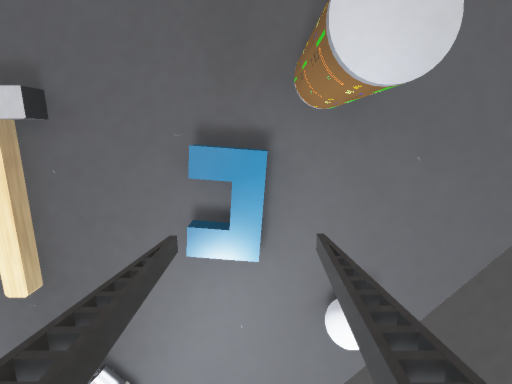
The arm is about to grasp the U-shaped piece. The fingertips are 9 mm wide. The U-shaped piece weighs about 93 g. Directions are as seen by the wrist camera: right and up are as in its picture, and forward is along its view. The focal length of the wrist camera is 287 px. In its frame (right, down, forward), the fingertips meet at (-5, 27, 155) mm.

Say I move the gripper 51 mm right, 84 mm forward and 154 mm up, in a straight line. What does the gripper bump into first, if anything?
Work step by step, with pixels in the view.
Path of the gripper's tip: (246, 242) to (310, 40)
Height above the table: 116 mm to 1 mm
After 99 mm, a finger hits the can at (394, 83).
Answer: The can

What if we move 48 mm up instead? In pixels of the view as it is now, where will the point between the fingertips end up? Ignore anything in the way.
(246, 154)

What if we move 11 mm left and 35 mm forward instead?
(231, 232)

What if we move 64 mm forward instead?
(249, 227)

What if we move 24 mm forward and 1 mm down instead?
(247, 237)

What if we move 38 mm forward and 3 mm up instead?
(248, 228)

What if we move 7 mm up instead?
(246, 229)

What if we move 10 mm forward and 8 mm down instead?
(247, 253)

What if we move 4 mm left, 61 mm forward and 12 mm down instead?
(243, 244)
